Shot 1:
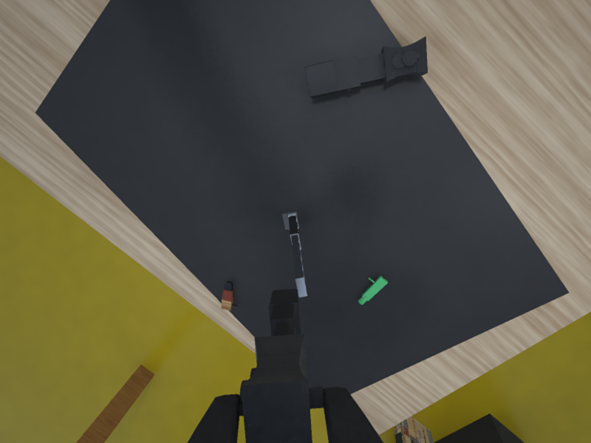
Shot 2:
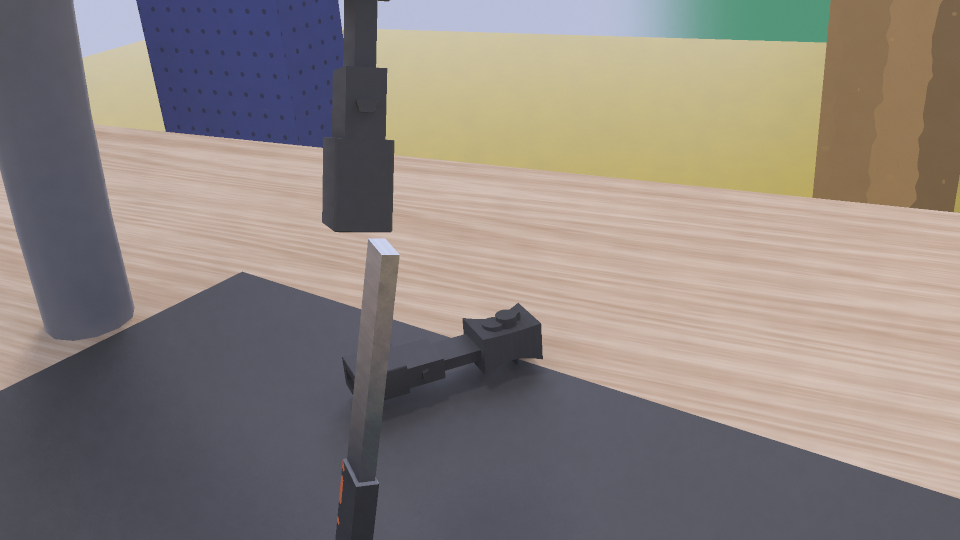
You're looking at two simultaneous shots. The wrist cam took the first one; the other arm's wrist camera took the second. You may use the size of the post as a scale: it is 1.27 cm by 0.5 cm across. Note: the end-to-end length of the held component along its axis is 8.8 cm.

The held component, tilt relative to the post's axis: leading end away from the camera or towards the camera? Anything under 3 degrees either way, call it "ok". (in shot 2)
Towards
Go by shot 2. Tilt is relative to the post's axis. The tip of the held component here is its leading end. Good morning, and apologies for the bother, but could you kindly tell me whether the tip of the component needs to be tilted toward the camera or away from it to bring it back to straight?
Away
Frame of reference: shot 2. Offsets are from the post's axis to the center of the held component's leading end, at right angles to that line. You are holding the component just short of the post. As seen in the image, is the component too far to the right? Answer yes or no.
No
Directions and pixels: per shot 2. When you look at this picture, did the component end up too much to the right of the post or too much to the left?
left
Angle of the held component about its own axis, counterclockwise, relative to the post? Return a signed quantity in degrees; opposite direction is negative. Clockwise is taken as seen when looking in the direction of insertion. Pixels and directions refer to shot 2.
-6.7
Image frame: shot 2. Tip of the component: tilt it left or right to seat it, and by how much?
Left by 4.2°
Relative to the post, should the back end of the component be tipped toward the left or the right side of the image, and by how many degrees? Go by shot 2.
Toward the right side, 4.2 degrees
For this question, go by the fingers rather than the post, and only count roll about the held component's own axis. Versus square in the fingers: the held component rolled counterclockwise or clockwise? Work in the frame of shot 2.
Counterclockwise
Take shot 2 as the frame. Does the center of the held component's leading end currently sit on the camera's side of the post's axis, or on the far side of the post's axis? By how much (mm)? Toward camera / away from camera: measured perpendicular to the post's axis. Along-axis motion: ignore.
9.7 mm to the camera's side
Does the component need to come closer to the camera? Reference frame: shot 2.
No.
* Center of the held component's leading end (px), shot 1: (286, 308)
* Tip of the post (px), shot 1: (301, 287)
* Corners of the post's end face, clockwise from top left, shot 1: (295, 278), (303, 277), (307, 296), (299, 297)
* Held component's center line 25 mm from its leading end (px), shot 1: (284, 327)
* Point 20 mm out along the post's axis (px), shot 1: (303, 307)
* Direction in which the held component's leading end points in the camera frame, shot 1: [-0.02, -0.10, 1.00]
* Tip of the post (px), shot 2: (383, 246)
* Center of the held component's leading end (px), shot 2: (356, 227)
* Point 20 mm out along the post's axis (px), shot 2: (390, 175)
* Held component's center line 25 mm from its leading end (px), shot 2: (357, 129)
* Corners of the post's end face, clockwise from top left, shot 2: (368, 238), (385, 238), (399, 254), (381, 255)
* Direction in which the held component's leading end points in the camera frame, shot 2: [-0.04, 0.99, 0.15]
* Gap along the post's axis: 7.9 mm
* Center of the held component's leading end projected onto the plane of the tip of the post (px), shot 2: (353, 256)
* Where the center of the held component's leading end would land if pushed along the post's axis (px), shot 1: (286, 300)
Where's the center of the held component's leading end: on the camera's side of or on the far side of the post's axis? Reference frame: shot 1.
Far side
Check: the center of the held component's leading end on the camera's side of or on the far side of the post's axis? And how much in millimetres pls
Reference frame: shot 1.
8.0 mm to the far side
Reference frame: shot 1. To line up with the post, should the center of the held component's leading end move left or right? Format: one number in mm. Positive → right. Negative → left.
+9.5
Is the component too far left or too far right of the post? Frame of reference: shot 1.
left
